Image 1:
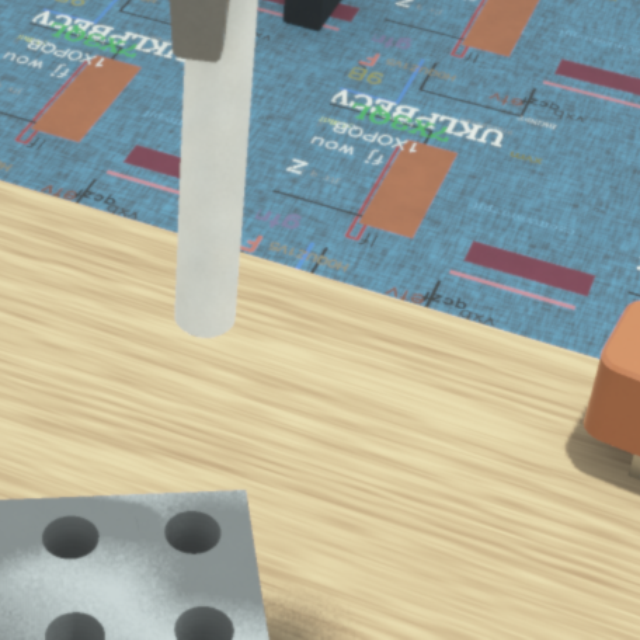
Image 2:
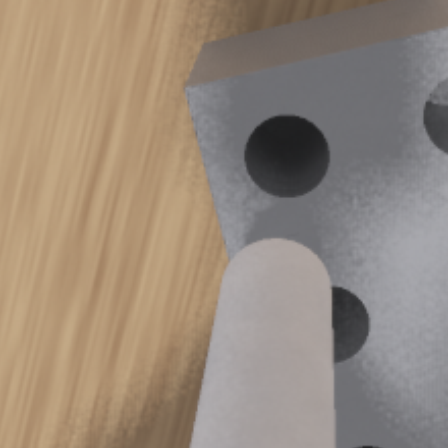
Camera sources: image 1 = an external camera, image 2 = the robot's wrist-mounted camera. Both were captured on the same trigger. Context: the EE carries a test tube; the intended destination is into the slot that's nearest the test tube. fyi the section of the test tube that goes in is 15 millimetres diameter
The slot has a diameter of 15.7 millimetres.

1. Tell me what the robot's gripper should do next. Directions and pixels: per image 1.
It's lined up and straight, so guide it straight in.
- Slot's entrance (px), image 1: [192, 532]
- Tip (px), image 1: [204, 319]
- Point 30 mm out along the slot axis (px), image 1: [197, 456]
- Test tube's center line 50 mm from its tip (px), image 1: [213, 156]
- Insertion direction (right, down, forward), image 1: [-0.04, 0.77, 0.64]
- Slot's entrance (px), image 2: [287, 156]
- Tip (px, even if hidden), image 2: [276, 289]
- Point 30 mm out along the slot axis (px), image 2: [283, 198]
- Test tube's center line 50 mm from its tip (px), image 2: [264, 435]
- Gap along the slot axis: 79 mm
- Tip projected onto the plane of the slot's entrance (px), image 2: [287, 156]
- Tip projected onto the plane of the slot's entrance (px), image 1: [192, 532]
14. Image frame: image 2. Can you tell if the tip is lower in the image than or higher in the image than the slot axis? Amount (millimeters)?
0 mm
